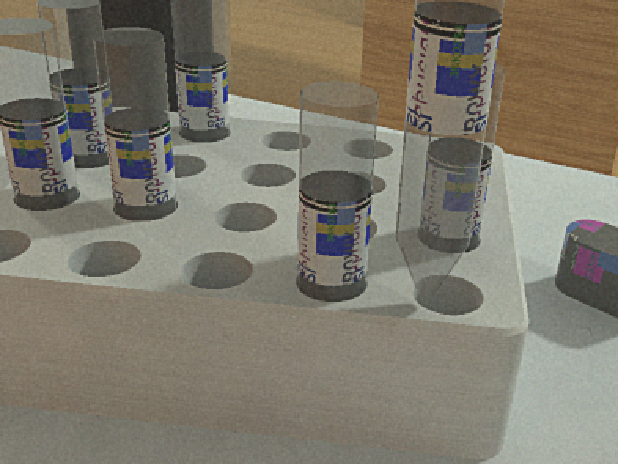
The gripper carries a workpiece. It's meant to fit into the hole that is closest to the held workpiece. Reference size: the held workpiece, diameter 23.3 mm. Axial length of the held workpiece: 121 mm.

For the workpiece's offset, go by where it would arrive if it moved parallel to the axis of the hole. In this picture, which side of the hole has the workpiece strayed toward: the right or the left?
It has strayed toward the left.
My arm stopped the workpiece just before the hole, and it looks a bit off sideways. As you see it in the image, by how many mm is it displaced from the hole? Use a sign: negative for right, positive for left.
+7 mm
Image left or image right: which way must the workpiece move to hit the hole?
Image right
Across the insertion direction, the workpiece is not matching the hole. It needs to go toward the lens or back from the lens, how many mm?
Back from the lens, 7 mm.
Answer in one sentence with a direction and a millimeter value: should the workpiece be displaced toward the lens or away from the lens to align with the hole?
It should be displaced 7 mm away from the lens.
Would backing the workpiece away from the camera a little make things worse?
No
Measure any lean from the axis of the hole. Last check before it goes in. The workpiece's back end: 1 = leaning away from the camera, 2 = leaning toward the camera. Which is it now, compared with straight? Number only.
2
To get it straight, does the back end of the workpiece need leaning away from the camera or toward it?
Away from the camera
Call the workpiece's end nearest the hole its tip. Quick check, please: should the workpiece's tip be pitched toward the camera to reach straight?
Yes
